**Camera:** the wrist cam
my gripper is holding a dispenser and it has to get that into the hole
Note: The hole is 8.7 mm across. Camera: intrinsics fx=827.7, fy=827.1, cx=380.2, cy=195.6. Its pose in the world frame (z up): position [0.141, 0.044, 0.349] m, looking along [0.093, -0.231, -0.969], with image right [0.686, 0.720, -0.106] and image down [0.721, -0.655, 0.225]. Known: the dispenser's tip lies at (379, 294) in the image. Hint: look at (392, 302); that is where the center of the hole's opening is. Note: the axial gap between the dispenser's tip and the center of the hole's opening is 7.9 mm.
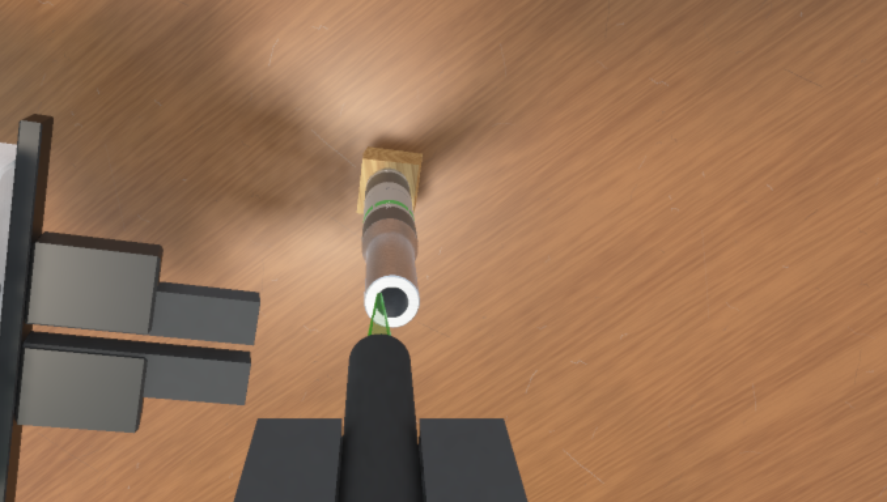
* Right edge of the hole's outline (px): (408, 302)
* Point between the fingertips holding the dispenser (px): (380, 444)
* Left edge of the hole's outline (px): (375, 302)
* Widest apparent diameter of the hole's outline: 33 px
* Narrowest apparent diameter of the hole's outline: 31 px
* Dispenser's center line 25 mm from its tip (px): (379, 334)
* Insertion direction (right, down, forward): [0.00, -0.24, 0.97]
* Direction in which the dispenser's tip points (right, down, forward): [0.00, -0.24, 0.97]
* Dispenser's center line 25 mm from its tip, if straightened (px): (379, 334)
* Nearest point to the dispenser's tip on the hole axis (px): (392, 313)
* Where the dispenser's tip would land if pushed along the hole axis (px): (379, 283)

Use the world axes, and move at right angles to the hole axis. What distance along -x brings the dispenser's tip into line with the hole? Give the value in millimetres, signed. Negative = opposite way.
-6

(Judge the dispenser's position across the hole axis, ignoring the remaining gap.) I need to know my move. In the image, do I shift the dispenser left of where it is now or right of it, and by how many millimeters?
Right of it, 3 mm

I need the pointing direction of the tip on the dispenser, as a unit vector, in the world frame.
[-0.09, -0.07, -0.99]

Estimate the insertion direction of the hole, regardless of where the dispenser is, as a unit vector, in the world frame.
[-0.08, -0.07, -0.99]

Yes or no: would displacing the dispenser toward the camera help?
No

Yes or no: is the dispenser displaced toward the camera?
Yes

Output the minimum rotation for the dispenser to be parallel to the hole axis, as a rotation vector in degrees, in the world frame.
[0, 0, 0]
